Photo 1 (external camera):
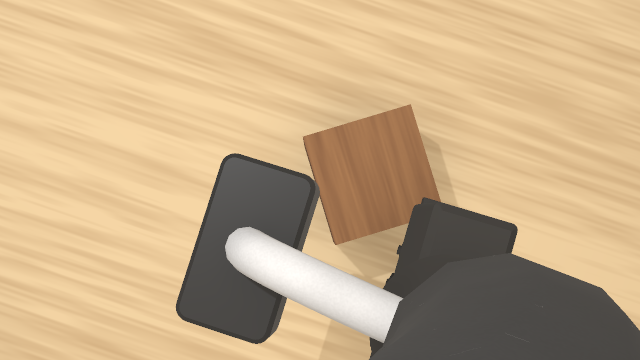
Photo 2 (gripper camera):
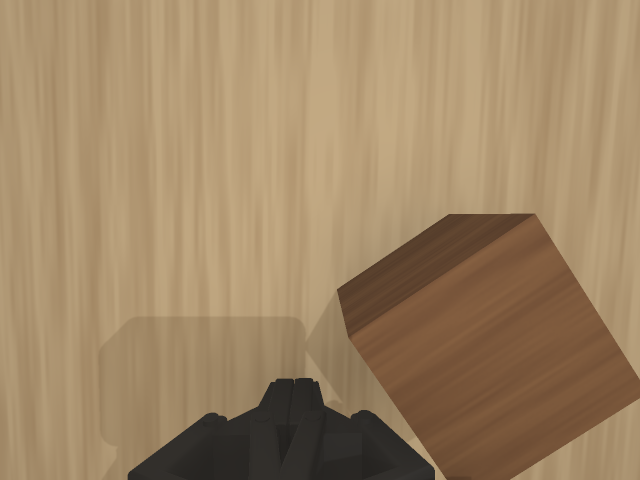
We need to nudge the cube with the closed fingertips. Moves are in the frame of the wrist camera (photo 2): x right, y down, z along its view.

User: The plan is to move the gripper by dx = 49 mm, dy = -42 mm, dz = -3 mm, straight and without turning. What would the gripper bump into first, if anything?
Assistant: The cube

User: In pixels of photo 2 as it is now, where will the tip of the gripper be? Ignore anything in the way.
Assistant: [429, 293]

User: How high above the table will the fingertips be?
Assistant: 8 mm

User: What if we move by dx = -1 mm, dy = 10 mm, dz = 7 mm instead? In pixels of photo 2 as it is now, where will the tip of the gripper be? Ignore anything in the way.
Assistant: [294, 422]
